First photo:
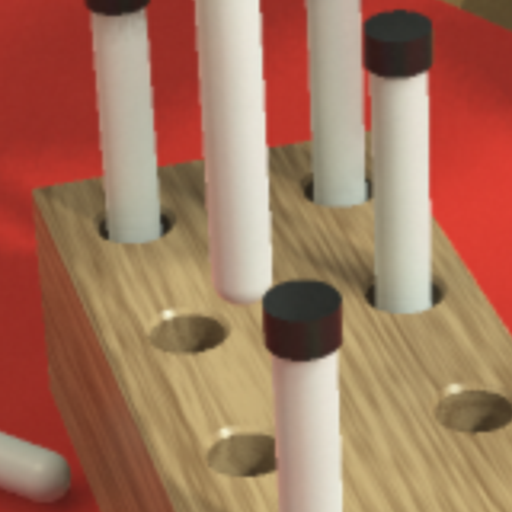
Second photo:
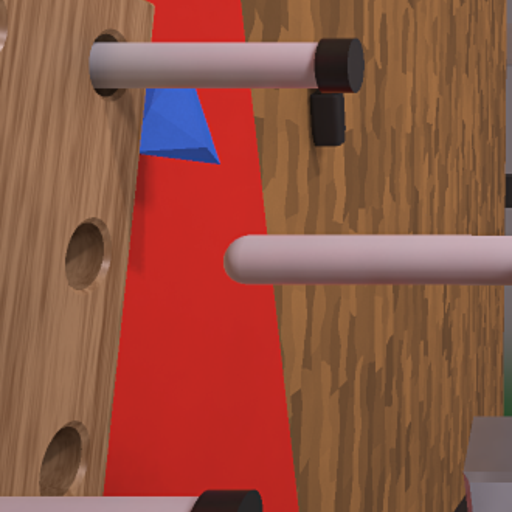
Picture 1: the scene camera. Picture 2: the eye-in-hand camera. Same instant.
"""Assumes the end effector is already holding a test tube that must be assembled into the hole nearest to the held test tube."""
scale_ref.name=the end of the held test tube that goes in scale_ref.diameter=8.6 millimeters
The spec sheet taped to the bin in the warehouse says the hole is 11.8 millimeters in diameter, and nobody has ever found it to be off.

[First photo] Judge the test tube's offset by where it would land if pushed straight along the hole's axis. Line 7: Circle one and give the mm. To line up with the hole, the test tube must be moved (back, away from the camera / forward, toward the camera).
Forward, toward the camera, 0.8 mm

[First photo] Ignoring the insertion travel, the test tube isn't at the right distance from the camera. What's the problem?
It's too far from the camera.
